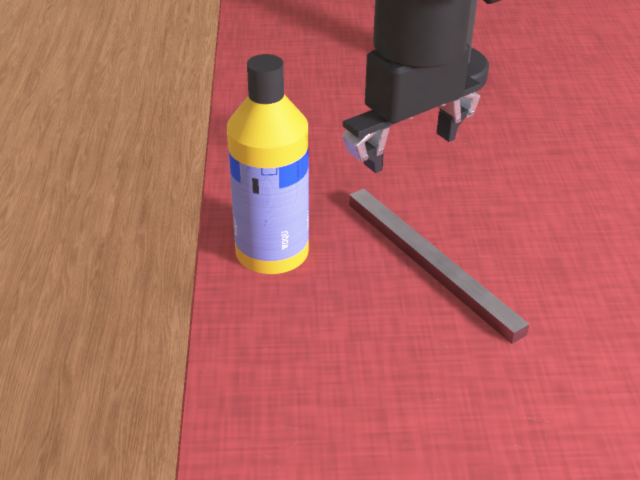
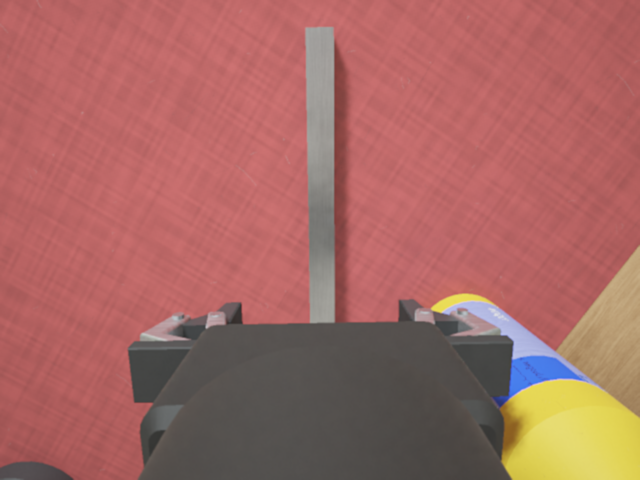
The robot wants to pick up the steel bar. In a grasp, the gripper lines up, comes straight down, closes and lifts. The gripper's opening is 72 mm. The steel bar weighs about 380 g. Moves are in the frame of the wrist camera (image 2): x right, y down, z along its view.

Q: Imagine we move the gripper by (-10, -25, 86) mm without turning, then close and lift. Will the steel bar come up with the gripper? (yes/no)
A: yes
